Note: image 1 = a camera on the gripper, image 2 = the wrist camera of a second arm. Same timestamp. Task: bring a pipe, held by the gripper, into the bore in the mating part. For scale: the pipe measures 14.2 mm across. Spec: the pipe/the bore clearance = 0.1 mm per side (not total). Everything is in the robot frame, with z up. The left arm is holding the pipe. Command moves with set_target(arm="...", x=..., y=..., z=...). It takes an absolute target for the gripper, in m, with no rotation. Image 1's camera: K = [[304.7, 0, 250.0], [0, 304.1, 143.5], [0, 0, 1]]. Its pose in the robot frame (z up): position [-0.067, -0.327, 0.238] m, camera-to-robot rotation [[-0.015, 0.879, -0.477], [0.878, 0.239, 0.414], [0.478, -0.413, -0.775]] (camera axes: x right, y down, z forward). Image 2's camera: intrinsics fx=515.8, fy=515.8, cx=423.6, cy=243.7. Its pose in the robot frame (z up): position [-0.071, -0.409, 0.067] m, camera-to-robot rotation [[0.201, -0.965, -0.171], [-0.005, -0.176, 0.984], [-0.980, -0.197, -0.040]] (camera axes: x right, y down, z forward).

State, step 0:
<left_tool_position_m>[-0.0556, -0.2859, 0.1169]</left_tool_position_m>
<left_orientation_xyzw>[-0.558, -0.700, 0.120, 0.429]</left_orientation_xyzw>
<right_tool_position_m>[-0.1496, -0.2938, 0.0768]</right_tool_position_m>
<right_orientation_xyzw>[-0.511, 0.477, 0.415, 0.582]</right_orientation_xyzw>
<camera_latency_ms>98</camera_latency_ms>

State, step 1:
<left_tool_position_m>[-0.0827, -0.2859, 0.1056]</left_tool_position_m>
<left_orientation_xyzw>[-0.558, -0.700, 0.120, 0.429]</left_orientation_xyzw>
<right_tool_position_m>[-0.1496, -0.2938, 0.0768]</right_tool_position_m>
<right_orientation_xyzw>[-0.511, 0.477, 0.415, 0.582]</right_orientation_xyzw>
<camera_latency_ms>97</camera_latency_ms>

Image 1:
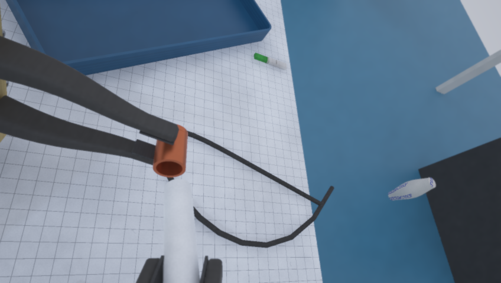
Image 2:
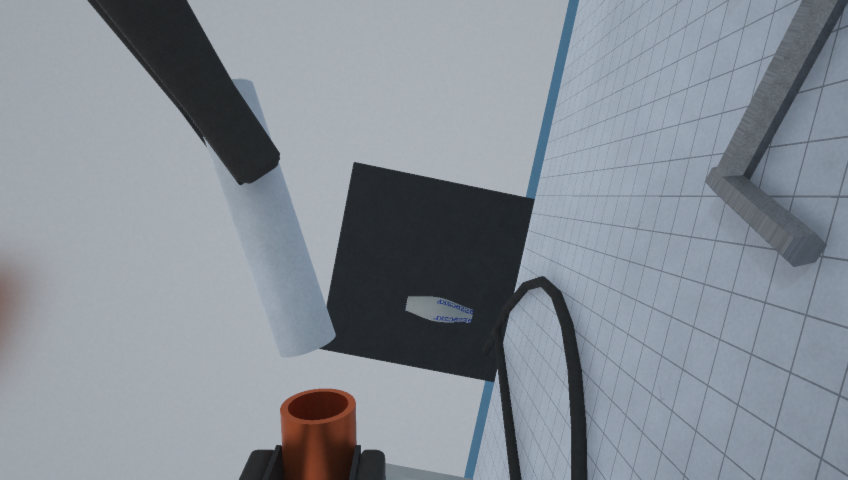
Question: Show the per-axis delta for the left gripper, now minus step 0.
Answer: [-0.0271, 0.0000, -0.0113]
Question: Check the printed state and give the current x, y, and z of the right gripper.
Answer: [-0.1496, -0.2938, 0.0768]
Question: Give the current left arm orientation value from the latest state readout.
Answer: [-0.558, -0.700, 0.120, 0.429]
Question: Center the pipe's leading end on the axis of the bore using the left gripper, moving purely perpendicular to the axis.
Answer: set_target(arm="left", x=-0.0821, y=-0.2907, z=0.1026)
